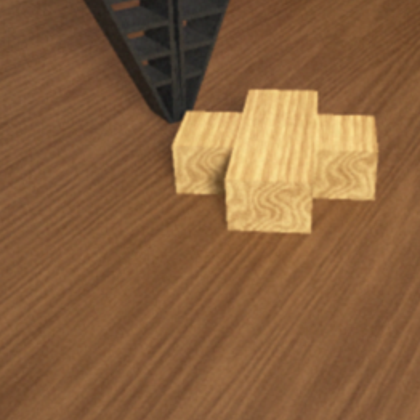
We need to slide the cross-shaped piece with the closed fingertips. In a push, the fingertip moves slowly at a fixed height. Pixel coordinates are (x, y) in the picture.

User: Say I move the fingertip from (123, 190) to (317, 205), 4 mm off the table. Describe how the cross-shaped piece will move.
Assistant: It slides, and turns counterclockwise by about 50° (seen from above).

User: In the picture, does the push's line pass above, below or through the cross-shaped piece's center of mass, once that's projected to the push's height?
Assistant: Below it

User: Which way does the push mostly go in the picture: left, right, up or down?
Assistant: right
